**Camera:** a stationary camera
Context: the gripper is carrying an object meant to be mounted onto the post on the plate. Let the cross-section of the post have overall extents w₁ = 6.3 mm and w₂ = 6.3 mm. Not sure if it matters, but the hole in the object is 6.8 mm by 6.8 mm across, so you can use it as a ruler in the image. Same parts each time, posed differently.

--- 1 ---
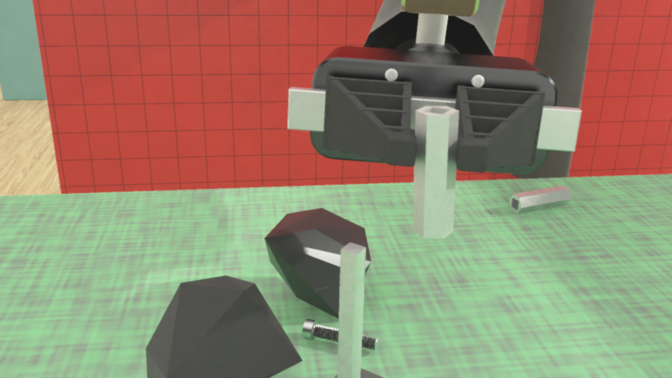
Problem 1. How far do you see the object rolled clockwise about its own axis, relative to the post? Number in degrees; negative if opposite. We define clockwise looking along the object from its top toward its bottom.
+3
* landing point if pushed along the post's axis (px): (432, 232)

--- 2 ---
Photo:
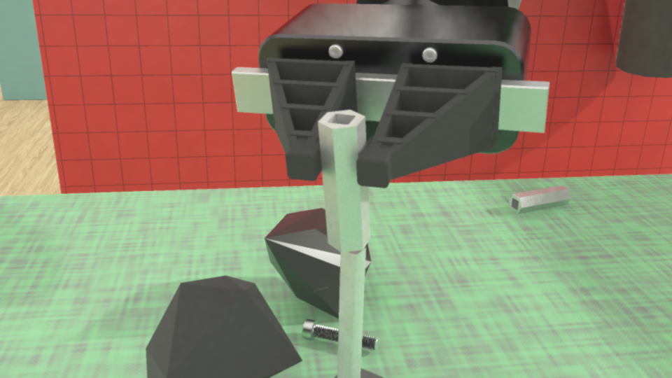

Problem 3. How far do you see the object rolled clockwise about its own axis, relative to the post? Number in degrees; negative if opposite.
-10
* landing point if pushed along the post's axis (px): (349, 251)

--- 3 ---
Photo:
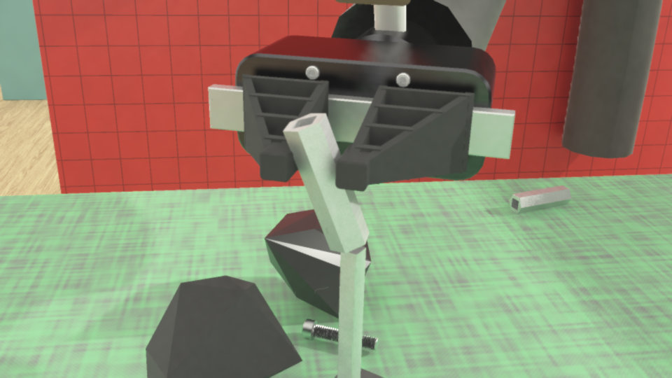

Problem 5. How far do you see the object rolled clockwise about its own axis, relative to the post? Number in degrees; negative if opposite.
-18
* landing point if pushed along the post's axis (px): (349, 251)
